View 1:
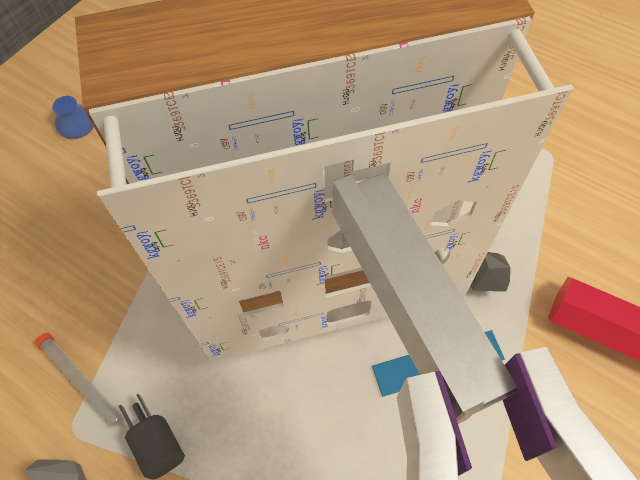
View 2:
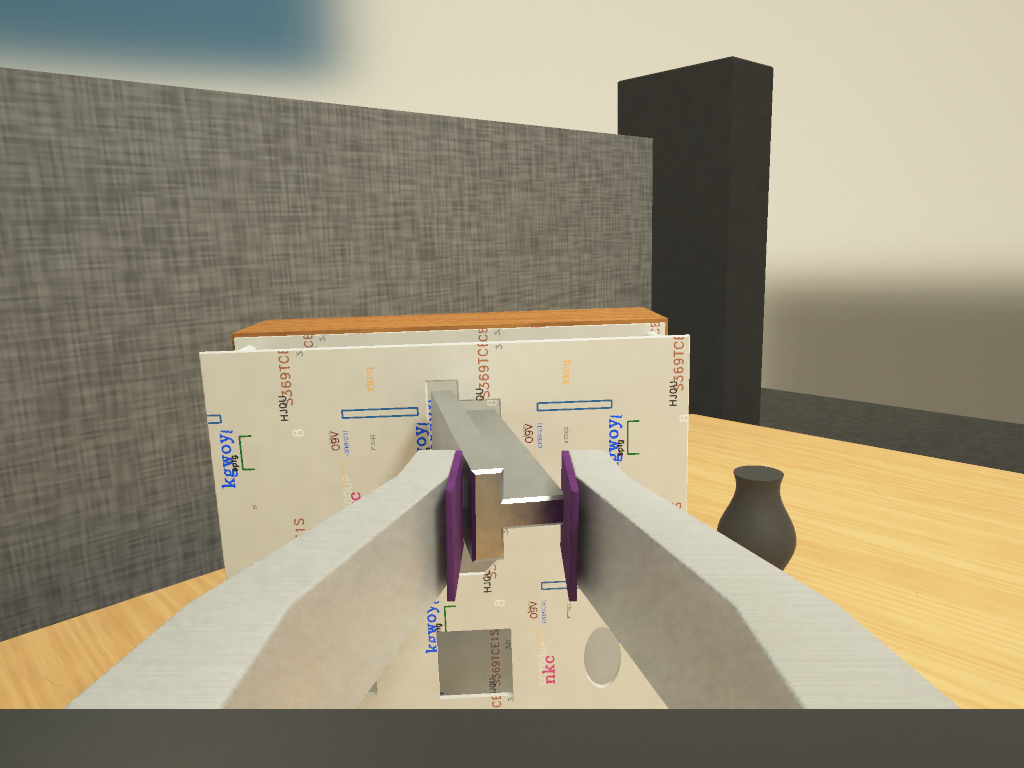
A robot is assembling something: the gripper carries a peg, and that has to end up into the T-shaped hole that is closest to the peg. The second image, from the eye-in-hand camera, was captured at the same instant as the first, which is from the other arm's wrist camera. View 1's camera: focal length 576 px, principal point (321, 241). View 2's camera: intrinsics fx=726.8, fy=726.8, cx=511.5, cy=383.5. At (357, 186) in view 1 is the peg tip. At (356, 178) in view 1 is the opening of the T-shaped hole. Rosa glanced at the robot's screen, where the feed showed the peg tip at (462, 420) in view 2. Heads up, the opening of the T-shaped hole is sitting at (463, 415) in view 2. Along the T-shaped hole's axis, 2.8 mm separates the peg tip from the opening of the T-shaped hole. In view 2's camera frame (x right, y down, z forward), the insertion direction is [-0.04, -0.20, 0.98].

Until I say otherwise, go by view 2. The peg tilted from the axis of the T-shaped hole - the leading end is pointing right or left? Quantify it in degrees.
Left, 10°
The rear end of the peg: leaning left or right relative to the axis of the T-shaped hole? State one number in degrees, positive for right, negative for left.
+10
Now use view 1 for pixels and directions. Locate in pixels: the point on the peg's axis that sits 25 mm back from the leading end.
(389, 240)
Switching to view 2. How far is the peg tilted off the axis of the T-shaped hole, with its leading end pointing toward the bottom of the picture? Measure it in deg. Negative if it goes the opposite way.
0
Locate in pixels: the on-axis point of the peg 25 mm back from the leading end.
(474, 439)
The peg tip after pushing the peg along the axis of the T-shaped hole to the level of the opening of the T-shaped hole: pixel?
(463, 418)
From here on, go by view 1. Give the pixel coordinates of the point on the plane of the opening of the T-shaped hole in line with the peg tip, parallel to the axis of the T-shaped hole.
(355, 180)
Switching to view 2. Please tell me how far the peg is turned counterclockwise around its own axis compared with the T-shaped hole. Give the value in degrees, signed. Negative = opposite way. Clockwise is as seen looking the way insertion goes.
-2
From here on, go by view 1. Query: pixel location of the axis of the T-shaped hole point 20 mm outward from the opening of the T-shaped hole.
(372, 224)
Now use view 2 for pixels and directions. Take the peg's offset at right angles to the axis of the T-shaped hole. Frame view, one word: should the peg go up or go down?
up
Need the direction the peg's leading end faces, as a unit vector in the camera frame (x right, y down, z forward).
[-0.21, -0.19, 0.96]
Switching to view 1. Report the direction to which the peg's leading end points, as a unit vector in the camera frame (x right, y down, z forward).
[-0.42, -0.80, 0.43]
